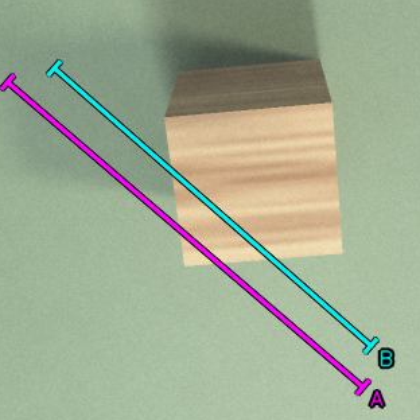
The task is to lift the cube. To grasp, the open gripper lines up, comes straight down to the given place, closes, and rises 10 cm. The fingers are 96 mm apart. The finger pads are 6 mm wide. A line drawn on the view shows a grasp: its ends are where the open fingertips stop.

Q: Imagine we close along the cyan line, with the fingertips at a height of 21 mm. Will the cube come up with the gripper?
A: No.
